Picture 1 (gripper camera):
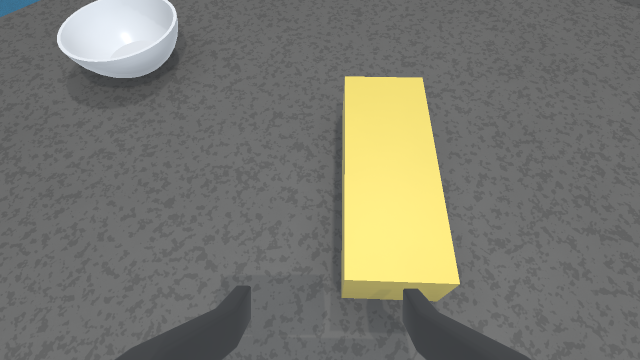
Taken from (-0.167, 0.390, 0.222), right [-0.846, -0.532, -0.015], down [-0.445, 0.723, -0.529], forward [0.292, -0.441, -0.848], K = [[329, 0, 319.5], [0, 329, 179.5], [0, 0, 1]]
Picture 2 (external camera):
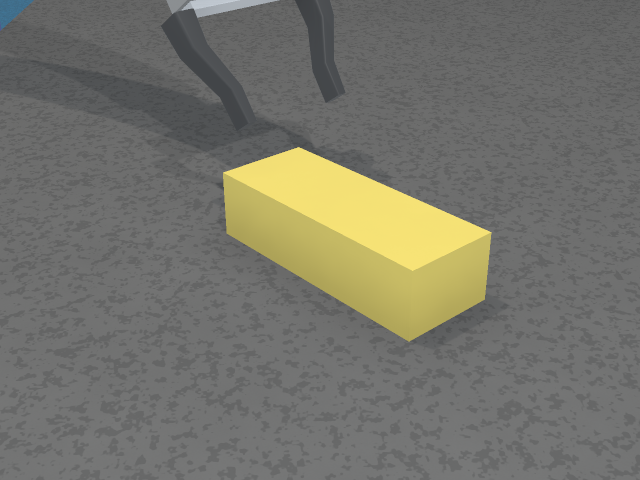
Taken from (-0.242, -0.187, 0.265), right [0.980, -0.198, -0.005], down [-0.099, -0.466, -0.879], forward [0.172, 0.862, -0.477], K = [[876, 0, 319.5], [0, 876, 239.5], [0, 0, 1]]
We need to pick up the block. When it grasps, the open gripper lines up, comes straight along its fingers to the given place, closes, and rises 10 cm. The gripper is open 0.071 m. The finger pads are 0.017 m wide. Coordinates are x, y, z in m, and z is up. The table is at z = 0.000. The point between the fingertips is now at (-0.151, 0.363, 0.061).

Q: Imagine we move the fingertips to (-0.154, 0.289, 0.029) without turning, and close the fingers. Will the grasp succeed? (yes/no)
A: yes

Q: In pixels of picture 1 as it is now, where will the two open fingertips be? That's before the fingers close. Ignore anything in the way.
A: (335, 214) and (445, 216)

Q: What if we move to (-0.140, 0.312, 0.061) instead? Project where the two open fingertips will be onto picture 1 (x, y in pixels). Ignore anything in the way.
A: (293, 210) and (424, 211)

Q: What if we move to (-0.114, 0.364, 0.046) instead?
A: (201, 273) and (333, 275)

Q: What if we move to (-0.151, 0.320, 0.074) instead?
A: (299, 220) and (445, 222)

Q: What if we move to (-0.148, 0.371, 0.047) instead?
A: (242, 321) and (385, 324)

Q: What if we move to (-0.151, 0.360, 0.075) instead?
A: (248, 291) and (411, 294)

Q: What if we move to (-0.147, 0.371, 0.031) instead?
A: (247, 324) and (379, 327)
